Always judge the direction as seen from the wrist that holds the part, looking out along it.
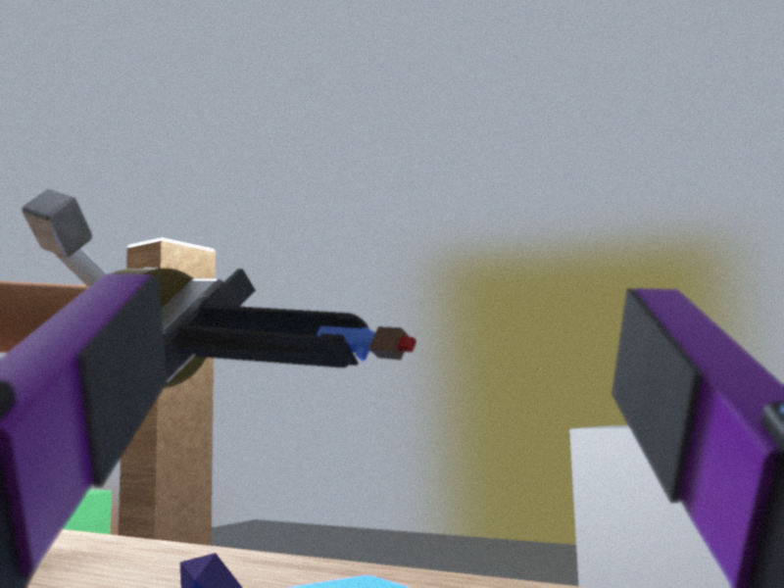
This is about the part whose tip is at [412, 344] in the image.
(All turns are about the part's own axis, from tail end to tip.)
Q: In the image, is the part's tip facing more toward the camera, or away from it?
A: Toward
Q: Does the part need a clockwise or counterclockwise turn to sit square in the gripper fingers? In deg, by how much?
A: Counterclockwise, 18 degrees
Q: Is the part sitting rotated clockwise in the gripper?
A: Yes
